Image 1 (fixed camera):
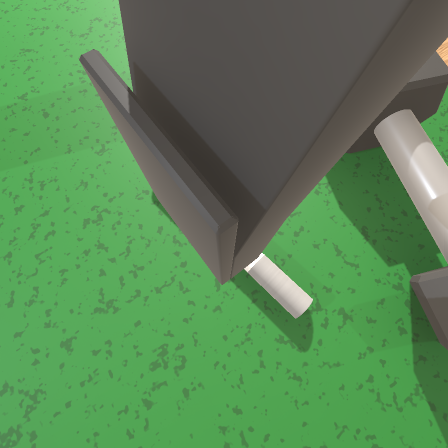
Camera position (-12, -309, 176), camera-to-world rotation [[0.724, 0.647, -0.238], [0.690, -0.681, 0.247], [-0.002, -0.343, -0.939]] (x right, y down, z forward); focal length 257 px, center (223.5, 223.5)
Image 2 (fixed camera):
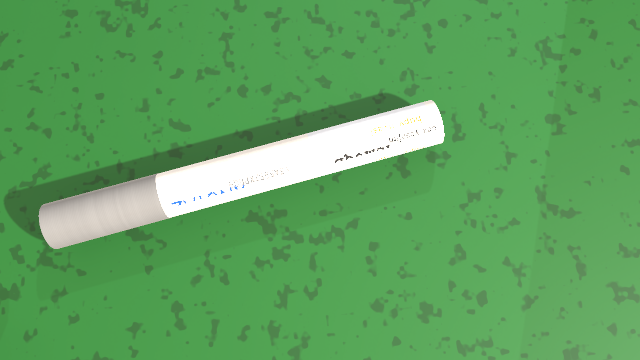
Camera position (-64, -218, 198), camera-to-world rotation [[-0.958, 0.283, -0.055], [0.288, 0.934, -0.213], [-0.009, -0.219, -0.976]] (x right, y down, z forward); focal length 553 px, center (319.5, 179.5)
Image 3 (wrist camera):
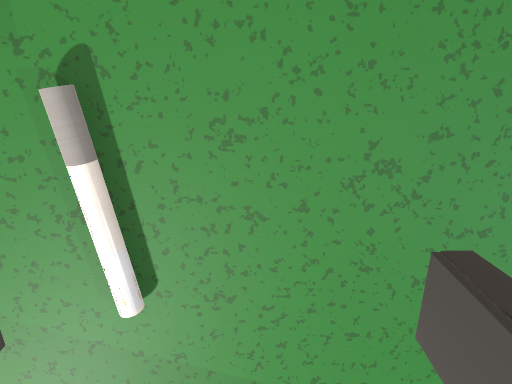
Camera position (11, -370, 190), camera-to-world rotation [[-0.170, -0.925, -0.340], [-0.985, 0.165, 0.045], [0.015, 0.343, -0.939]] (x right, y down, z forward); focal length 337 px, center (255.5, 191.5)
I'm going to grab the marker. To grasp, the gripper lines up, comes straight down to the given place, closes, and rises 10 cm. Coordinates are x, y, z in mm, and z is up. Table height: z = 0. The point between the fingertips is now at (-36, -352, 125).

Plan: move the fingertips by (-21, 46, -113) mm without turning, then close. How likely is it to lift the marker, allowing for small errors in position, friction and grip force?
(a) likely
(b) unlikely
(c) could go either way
c
